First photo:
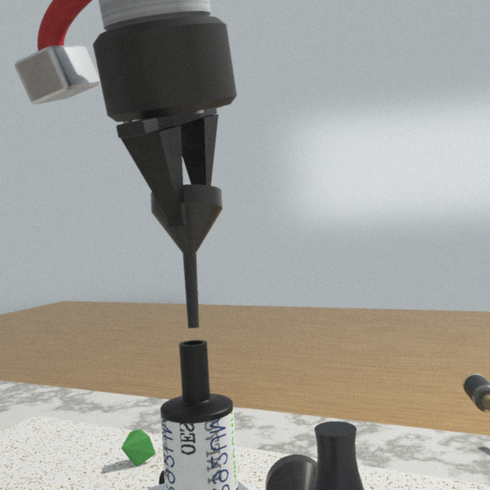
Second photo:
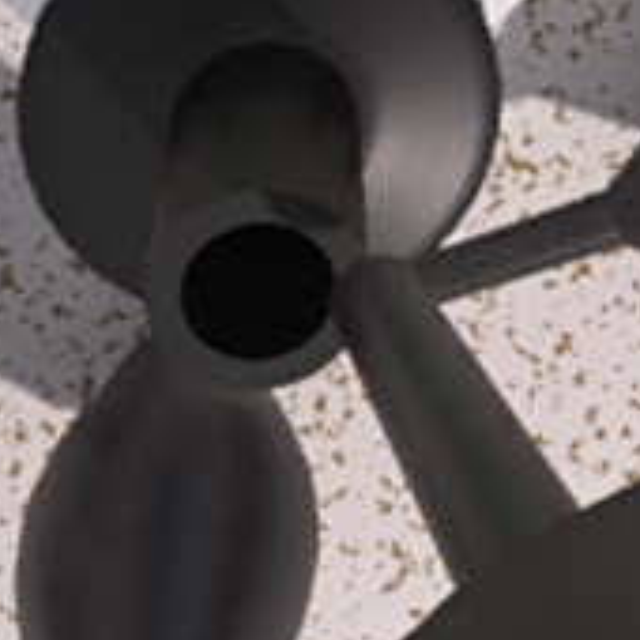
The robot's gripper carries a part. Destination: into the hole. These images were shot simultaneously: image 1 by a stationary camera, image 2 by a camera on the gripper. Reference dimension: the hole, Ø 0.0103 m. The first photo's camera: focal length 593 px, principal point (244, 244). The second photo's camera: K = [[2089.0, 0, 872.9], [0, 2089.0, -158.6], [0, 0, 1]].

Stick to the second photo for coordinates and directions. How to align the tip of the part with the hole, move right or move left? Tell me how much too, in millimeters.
7 mm left
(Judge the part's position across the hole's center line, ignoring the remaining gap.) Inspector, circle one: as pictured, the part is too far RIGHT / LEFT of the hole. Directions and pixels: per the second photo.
Right
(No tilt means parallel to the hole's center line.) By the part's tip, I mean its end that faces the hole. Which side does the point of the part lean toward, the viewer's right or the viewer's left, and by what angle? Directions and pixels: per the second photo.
The viewer's left, 10°
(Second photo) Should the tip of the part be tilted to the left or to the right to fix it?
The tip should be tilted to the right.
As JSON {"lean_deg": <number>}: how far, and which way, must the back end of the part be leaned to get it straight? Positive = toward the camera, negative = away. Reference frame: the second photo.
{"lean_deg": -4}
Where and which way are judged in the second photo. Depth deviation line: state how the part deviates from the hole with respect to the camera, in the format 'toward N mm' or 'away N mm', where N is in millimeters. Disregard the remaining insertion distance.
toward 2 mm
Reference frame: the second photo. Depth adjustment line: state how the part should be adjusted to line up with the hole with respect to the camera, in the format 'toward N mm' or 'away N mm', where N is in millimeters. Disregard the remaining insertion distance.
away 2 mm
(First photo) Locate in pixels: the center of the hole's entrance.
(193, 343)
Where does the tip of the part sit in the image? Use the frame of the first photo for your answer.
(193, 327)
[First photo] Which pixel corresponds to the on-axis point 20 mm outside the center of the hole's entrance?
(190, 305)
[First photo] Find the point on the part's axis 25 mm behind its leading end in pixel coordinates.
(191, 282)
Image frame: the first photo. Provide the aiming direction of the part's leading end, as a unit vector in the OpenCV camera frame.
[0.07, 0.99, -0.13]
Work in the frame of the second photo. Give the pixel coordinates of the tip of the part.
(375, 298)
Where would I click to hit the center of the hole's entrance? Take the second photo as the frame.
(258, 292)
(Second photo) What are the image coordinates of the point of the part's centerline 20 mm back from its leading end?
(450, 428)
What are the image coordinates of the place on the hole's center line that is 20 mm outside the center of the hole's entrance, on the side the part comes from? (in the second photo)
(252, 444)
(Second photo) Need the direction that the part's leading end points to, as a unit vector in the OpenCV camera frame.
[-0.42, -0.18, 0.89]
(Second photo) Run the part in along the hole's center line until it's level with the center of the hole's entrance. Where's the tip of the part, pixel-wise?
(372, 255)
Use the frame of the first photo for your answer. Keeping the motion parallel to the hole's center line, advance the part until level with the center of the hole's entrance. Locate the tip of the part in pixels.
(194, 339)
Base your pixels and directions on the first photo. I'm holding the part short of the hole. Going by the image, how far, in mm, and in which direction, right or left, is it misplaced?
1 mm, right
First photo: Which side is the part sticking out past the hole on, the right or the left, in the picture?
right
